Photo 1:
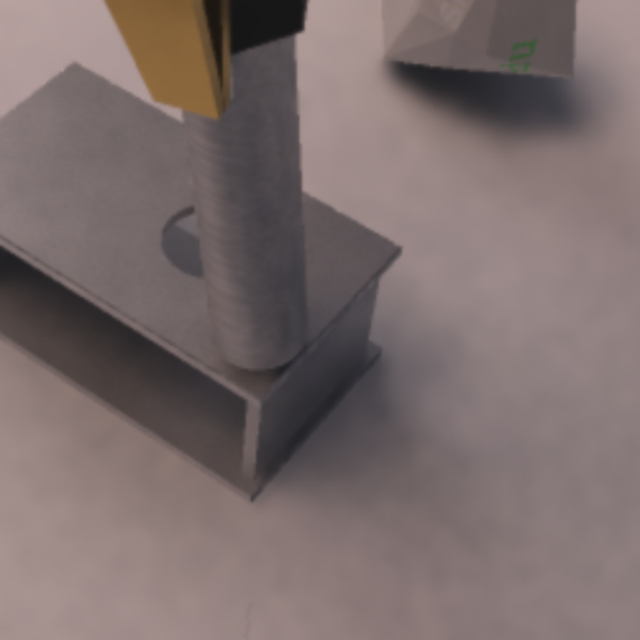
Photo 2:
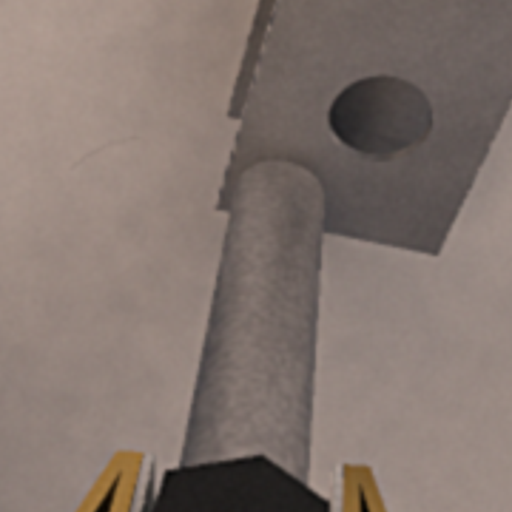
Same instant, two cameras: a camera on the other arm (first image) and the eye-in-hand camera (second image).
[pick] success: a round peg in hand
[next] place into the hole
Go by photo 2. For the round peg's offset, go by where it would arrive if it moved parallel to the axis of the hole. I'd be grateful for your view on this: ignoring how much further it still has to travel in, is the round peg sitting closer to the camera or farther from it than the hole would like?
farther

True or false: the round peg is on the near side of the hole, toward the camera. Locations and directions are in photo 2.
False

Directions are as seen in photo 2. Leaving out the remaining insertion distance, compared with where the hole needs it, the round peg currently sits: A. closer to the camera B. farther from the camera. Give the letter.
B

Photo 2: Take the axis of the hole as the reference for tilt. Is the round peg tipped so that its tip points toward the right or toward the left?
Its tip points toward the right.

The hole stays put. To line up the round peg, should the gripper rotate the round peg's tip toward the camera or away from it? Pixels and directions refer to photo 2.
Rotate the tip 6° toward the camera.

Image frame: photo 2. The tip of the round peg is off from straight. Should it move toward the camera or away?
toward

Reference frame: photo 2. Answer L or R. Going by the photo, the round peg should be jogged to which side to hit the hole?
R
